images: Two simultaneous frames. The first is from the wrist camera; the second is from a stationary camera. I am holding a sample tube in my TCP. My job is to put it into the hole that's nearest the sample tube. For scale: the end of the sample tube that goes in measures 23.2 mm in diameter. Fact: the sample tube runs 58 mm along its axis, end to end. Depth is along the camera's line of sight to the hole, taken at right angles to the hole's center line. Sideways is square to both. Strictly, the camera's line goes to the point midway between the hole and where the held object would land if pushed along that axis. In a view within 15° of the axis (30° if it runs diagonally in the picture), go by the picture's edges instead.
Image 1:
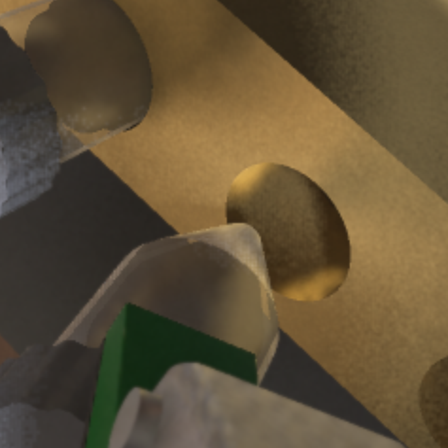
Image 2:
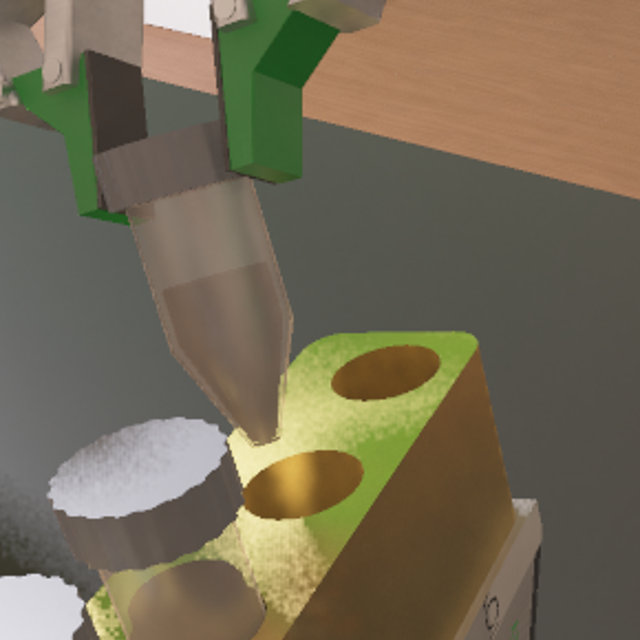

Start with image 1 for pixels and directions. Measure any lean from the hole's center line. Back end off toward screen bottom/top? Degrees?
Toward screen bottom, 12.3°
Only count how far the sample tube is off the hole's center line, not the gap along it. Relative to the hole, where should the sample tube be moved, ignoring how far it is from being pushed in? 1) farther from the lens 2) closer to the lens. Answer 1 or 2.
1
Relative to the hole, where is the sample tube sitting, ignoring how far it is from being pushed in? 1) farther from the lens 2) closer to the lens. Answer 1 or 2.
2
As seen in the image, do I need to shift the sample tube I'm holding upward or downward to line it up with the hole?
downward
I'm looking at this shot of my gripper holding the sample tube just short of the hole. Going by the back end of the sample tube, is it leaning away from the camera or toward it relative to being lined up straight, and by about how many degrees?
Toward the camera, 15.3°
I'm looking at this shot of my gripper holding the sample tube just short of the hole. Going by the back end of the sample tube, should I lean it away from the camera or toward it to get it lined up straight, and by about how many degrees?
Away from the camera, 15.3°
